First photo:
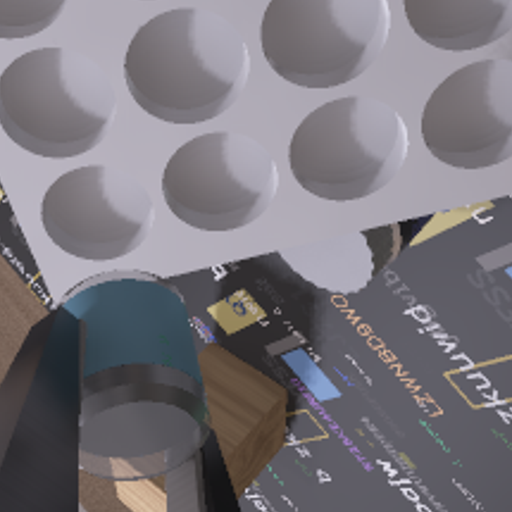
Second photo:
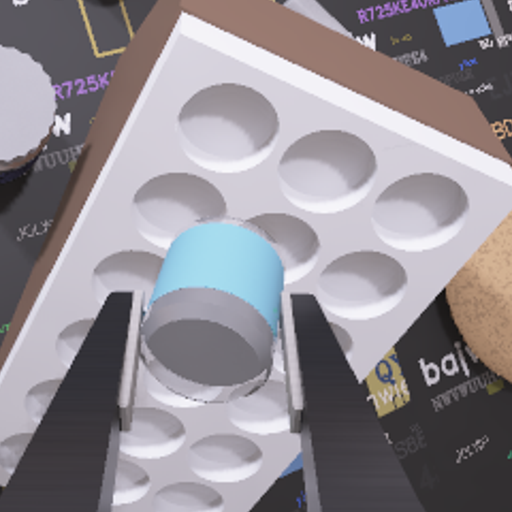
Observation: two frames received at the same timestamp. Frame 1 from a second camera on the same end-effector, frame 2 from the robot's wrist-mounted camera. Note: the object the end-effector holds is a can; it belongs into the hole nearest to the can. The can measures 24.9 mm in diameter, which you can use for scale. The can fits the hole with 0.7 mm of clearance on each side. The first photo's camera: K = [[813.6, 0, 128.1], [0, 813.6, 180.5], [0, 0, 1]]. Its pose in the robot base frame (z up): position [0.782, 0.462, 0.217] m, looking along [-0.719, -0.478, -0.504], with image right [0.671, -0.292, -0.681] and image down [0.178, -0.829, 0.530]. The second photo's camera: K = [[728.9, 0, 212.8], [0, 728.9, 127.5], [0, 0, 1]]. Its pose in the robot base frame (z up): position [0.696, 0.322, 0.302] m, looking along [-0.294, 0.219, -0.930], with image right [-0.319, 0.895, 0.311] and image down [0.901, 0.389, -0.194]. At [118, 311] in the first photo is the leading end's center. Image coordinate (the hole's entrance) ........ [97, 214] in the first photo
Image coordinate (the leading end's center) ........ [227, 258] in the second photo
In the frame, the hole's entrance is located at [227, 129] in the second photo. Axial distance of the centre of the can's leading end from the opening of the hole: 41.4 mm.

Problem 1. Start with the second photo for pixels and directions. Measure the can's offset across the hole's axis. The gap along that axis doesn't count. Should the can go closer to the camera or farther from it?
Closer
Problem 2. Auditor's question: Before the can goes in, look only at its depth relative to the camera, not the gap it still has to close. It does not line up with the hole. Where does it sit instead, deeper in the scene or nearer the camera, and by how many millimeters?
Deeper in the scene, 7.6 mm
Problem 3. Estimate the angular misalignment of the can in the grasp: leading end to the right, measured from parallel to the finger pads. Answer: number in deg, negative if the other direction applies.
+10
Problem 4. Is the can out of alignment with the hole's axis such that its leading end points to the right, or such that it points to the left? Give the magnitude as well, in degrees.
Right, 10 degrees
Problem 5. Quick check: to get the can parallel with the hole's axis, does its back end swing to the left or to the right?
Right
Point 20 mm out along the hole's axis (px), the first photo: [93, 264]
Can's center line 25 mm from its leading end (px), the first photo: [133, 422]
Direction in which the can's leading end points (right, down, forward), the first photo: [-0.11, -0.60, 0.79]
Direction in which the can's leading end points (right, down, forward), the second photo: [0.17, -0.49, 0.85]
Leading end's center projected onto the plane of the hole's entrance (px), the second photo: [225, 154]
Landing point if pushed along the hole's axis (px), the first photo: [121, 197]
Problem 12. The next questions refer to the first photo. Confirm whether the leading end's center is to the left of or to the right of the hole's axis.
Right
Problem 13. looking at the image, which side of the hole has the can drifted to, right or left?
right
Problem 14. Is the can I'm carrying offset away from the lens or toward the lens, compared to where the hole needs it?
It's offset toward the lens.
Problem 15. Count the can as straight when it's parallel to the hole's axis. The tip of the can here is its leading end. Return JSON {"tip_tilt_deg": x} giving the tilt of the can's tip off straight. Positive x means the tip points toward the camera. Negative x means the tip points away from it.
{"tip_tilt_deg": 7}
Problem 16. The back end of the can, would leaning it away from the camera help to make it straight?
No
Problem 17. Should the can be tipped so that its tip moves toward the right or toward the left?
Its tip should move toward the right.
